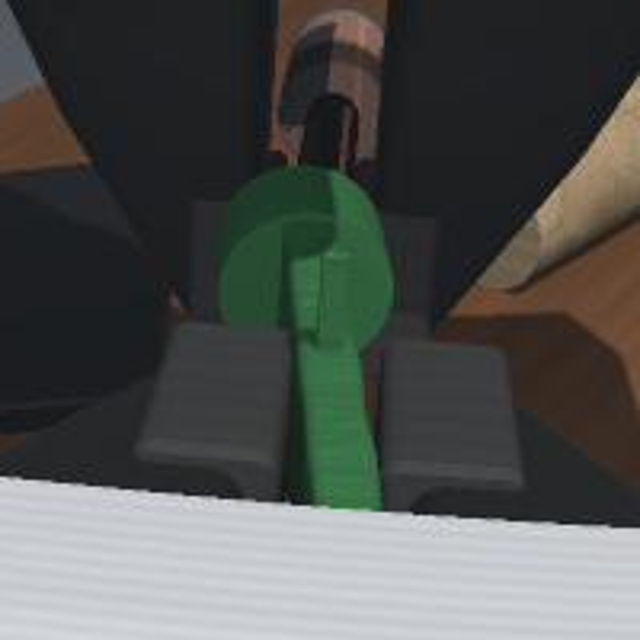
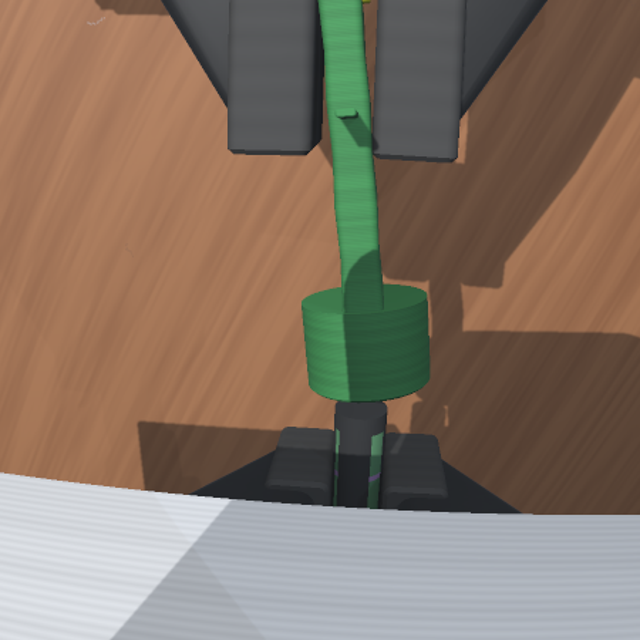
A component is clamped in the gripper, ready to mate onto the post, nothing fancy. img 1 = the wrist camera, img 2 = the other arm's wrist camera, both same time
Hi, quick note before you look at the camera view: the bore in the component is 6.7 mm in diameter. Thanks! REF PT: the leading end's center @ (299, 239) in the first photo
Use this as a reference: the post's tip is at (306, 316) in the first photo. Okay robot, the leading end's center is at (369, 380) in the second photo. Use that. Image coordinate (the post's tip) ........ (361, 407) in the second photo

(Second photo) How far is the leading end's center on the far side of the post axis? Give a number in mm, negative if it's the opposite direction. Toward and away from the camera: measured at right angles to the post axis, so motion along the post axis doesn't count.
-10

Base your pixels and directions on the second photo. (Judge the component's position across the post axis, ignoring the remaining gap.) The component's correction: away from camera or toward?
Away from the camera.

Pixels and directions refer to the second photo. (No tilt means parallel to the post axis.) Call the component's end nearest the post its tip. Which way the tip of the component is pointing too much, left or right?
It points too much to the right.

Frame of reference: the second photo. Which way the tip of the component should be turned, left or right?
It should be turned to the left.

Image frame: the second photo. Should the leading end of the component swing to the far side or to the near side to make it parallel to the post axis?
far side

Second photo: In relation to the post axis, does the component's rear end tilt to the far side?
yes
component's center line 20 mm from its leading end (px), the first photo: (316, 377)
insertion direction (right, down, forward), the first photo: [0.05, -0.33, 0.94]
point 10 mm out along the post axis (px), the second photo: (365, 328)
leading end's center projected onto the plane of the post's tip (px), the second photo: (365, 450)
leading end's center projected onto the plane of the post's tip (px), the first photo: (305, 203)
